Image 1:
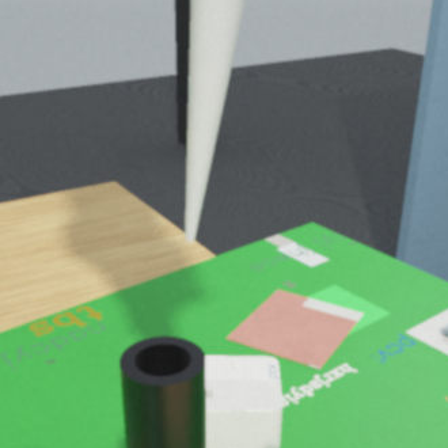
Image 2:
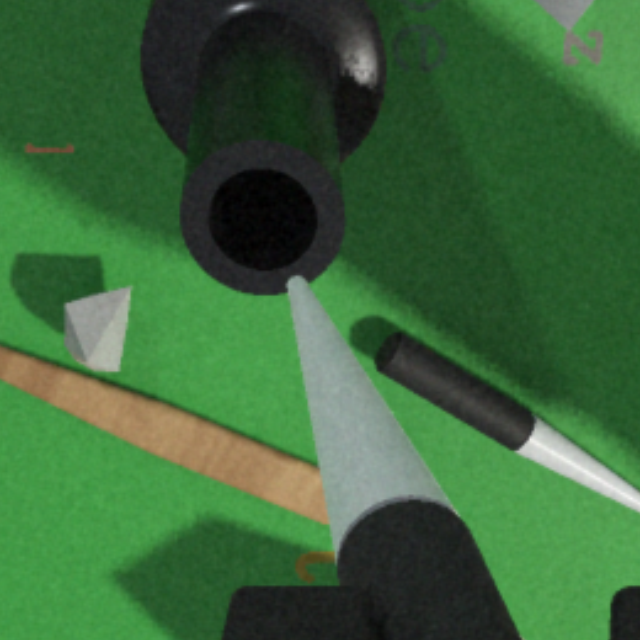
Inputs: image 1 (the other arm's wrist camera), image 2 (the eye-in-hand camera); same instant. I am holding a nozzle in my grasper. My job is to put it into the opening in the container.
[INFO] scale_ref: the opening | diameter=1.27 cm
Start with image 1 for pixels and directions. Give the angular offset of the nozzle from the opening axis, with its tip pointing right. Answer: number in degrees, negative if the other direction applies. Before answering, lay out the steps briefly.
Tip at x=189, y=239
30 mm back along its center line: x=206, y=94
If it were straight, that would be at x=187, y=89
The difference has a component of 18.8 px right
At about 5.52 px/mm, that's 18.8 / 5.52 = 3.4 mm
Its tail end leans asin(3.4 / 30) = 7° that way, so its tip points left
Answer: -7
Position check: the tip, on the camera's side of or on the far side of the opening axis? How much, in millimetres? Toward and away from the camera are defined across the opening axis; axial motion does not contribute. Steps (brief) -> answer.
Image 1: tip at x=189, y=239, opening at x=162, y=359
Image 2: tip at x=296, y=285, opening at x=263, y=220
Let g be the gap along the axis, d the offset away from image 1's camera, and s the offset to the right in image 1
s ≈ 6.4 mm
In image 1 it looks 24.1 mm out along the axis: 0.82 g + 0.57 d - 0.01 s = 24.1
In image 2 it looks 3.4 mm across the axis (right is positive): -0.84 d + 0.54 s = 3.4
Solving: g = 29.4 mm, d = 0.1 mm
Answer: 0.1 mm to the far side
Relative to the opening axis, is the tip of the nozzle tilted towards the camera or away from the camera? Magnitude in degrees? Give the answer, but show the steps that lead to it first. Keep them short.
If it were straight, the nozzle would be seen about 65° from end-on
It's seen about 60° from end-on
Its tail end leans 65 - 60 = 5° towards the camera, so its tip points away from the camera
Answer: 5° away
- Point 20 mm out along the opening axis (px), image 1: x=159, y=280
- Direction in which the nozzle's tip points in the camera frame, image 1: [-0.12, 0.83, 0.55]
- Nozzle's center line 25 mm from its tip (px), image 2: x=340, y=396
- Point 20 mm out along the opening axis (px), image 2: x=262, y=293
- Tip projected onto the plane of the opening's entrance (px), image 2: x=293, y=177
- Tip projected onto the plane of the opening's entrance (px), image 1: x=191, y=358
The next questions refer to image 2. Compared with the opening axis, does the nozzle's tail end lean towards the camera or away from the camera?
Towards
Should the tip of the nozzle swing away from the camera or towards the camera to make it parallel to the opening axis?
Towards
